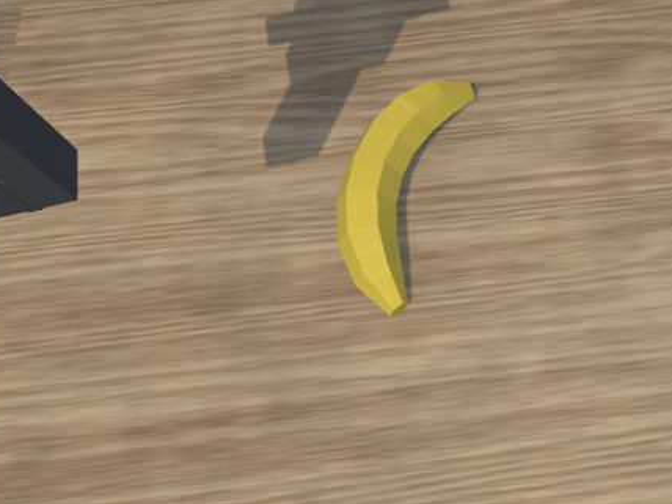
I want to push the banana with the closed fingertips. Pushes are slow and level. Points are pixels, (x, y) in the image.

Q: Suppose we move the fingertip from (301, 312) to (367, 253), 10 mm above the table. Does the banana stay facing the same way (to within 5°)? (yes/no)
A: no
